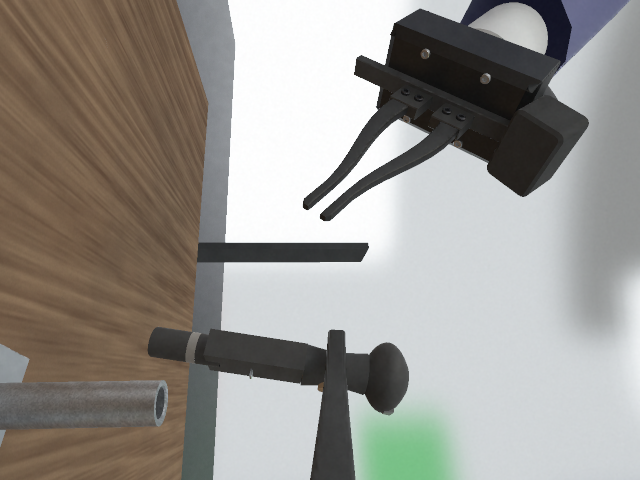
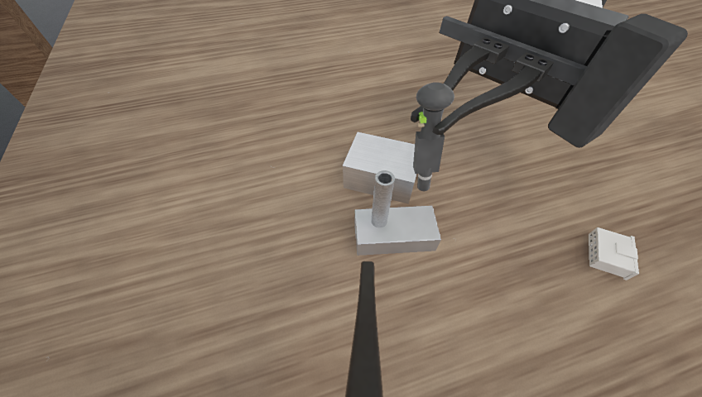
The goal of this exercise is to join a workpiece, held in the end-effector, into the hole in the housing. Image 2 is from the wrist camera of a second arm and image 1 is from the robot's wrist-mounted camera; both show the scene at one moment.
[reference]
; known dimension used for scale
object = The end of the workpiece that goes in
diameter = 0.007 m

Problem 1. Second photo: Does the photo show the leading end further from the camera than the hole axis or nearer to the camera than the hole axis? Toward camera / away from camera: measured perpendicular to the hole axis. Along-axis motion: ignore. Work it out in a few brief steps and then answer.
The second photo: leading end at (423, 187), hole at (385, 177)
The first photo: leading end at (153, 341), hole at (161, 402)
Let g be the gap along the axis, d the offset away from the second photo's camera, and s the offset to the right in the second photo
s ≈ 22.2 mm
In the second photo it looks -2.4 mm out along the axis: 0.64 g + 0.77 d - 0.07 s = -2.4
In the first photo it looks -3.1 mm out along the axis: 0.96 g - 0.14 d - 0.25 s = -3.1
Solving: g = 2.1 mm, d = -2.9 mm
=> nearer

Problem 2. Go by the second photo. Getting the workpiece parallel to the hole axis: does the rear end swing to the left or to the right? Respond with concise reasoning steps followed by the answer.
Leading end at (423, 187)
50 mm back along its center line: (433, 106)
If it were straight, that would be at (445, 115)
The difference has a component of 12.7 px to the left
At about 2.34 px/mm, that's 12.7 / 2.34 = 5.4 mm
Its rear end leans asin(5.4 / 50) = 6° that way, so its leading end points to the right
=> right

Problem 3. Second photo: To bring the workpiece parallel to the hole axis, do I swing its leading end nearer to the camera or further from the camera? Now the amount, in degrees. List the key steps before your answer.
If it were straight, the workpiece would be seen about 40° from end-on
It's seen about 46° from end-on
Its rear end leans 46 - 40 = 6° further from the camera, so its leading end points nearer to the camera
=> 6 degrees further

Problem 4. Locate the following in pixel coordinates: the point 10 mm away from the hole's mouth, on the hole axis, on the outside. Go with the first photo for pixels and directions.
(200, 402)

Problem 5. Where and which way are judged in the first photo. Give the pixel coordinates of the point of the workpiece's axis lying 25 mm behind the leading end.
(260, 357)

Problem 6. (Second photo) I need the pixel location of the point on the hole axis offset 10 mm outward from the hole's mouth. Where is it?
(386, 166)

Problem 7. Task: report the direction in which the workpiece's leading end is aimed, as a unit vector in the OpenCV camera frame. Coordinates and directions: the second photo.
[0.07, 0.69, 0.72]

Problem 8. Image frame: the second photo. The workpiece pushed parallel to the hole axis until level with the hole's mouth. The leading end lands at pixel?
(422, 189)

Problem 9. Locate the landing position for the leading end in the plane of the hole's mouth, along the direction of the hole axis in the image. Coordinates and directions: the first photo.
(144, 341)

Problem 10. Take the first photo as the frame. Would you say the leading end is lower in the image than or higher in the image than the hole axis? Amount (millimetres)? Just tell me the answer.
14.6 mm higher

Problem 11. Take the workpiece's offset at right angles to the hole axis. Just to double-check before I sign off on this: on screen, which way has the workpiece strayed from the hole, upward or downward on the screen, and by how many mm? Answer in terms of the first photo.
Upward, 14.6 mm
